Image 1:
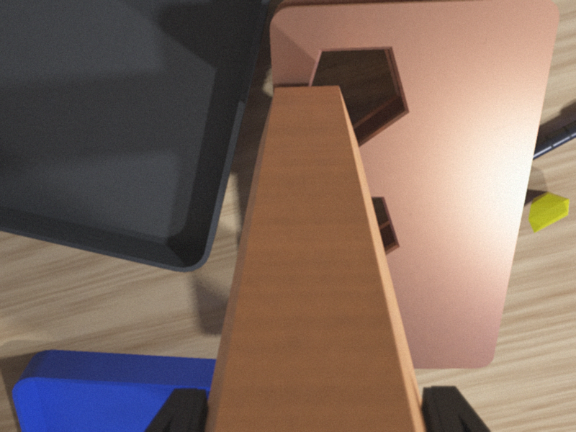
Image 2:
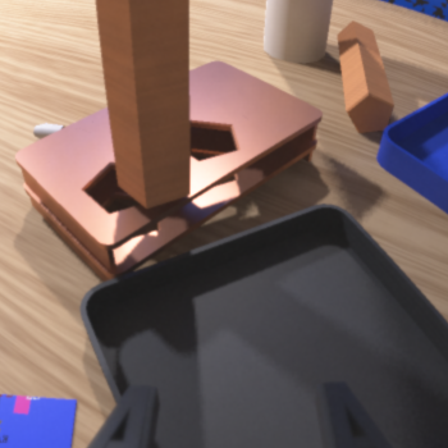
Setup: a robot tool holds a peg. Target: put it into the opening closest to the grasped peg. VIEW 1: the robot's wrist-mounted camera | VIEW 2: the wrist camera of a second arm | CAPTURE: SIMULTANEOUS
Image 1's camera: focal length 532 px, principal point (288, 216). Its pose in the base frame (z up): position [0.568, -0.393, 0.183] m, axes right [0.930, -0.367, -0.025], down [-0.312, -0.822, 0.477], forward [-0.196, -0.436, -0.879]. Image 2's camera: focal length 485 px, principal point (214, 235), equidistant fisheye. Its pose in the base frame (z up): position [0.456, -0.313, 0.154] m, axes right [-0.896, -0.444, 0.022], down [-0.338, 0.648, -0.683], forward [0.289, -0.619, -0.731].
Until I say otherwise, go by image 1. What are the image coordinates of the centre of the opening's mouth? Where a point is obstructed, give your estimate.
(354, 96)
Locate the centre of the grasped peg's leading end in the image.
(307, 127)
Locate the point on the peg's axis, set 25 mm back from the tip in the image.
(308, 155)
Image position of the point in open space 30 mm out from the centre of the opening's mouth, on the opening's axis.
(363, 125)
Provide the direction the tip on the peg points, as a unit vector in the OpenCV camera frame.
[0.03, -0.48, 0.88]
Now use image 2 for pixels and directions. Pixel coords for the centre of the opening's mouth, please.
(122, 185)
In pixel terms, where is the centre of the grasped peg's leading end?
(157, 184)
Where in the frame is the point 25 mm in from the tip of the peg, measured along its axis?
(153, 138)
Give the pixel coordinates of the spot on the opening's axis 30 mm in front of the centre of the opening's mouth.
(115, 132)
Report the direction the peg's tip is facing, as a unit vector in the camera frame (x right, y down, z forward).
[-0.02, 0.68, 0.73]
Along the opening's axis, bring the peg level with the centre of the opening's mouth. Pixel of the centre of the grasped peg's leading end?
(158, 193)
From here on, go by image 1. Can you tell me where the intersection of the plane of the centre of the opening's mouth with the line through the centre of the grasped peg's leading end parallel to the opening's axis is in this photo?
(307, 122)
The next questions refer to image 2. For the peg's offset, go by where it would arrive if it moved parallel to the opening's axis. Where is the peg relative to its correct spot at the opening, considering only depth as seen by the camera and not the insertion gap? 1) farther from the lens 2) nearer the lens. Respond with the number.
2
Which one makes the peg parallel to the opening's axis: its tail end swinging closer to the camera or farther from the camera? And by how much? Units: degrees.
0°
